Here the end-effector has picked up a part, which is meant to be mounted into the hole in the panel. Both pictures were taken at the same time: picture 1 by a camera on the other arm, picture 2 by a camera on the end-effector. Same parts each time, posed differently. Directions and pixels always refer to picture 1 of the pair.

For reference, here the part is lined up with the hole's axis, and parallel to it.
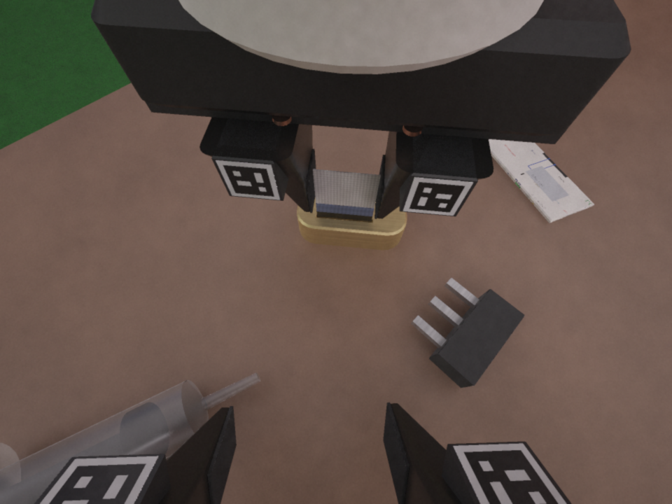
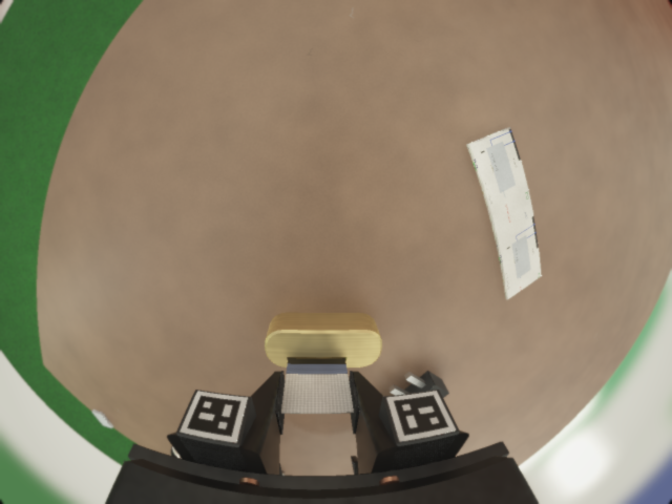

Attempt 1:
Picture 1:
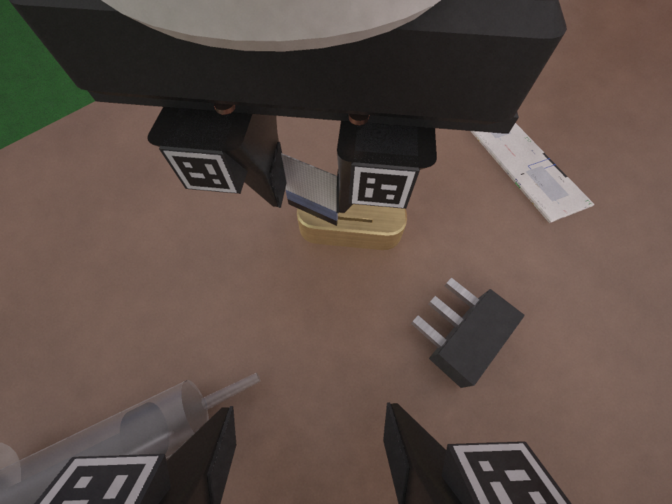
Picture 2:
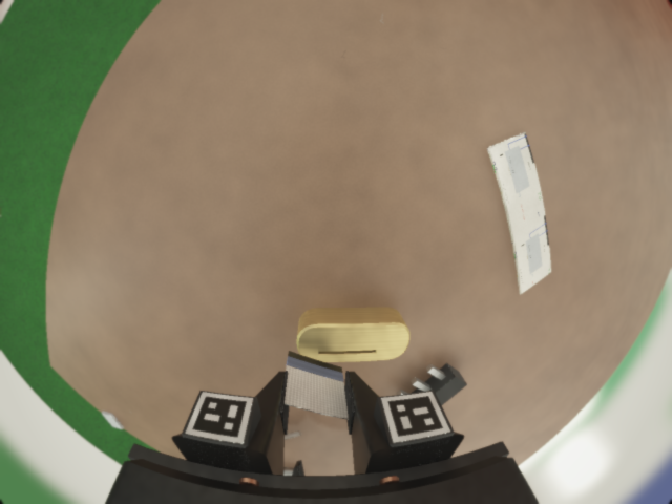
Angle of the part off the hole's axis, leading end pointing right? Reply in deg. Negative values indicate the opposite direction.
0

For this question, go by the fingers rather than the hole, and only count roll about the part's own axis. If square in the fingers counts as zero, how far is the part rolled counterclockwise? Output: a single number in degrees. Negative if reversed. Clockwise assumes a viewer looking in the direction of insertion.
-22

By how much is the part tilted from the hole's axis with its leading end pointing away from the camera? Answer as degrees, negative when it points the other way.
-2

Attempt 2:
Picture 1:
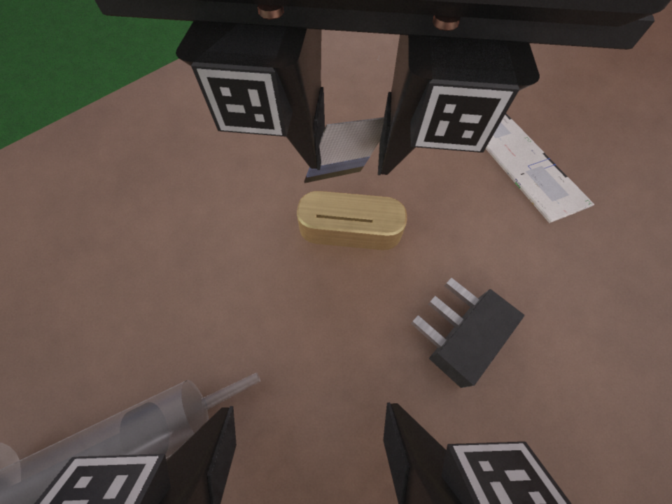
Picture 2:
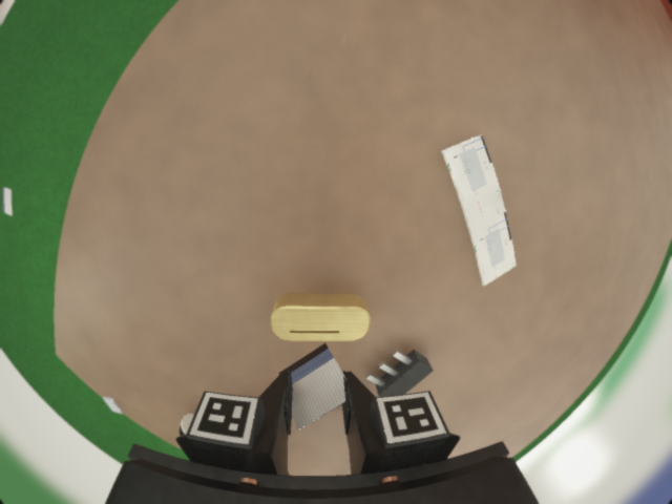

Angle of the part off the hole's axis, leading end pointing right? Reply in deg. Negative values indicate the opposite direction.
-18

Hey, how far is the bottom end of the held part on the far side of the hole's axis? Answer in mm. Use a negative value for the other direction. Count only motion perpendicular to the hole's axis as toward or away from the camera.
3

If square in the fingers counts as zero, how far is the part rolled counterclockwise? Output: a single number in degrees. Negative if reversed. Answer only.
31

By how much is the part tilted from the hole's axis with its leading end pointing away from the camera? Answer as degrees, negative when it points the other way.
6

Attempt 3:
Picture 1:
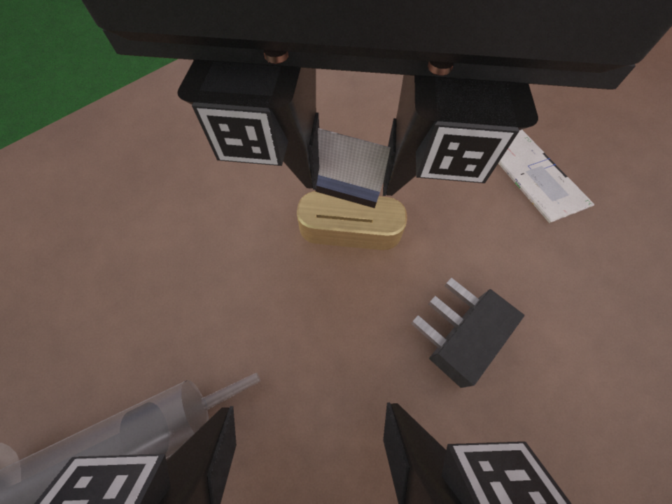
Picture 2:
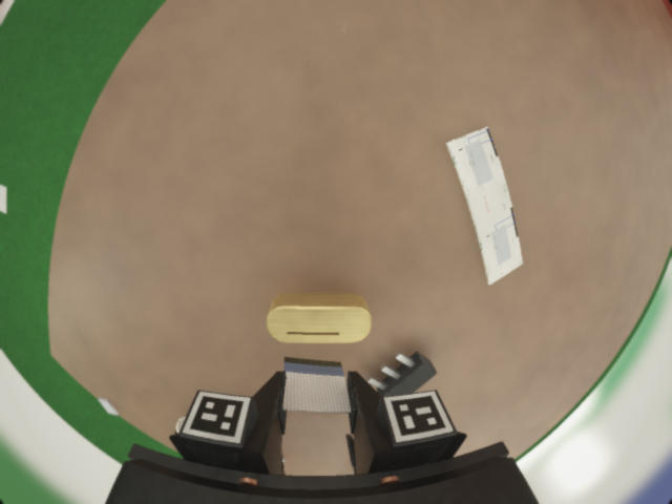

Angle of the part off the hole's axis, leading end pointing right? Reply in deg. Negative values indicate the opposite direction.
-5

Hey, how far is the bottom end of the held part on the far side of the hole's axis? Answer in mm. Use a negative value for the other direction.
-2

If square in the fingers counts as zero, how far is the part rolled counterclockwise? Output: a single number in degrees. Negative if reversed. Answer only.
-10

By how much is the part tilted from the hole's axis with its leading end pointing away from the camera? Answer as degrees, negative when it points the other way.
-3

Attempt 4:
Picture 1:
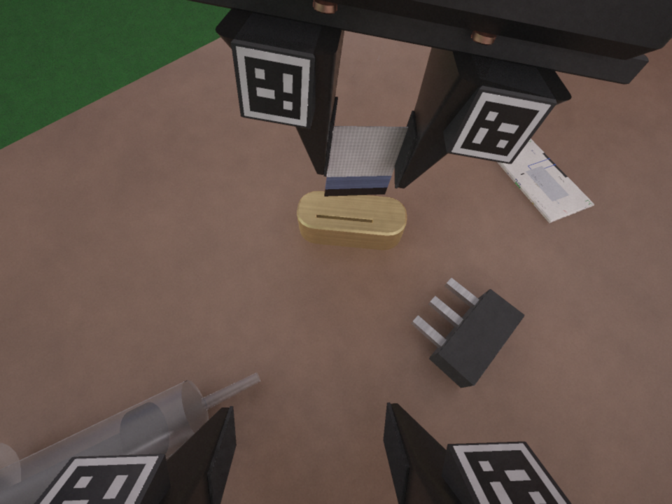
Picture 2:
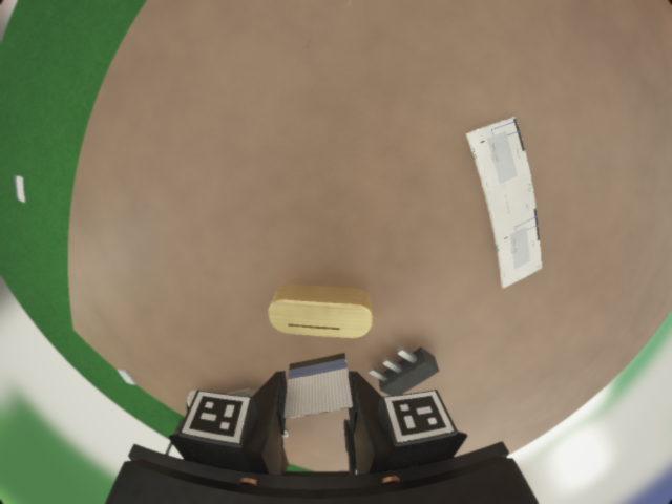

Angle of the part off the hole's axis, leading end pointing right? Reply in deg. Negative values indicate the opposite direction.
-7

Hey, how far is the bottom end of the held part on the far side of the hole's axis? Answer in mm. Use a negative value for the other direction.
-1

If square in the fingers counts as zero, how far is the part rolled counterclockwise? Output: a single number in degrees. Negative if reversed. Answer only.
16

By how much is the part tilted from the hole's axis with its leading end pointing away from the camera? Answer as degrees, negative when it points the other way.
-8
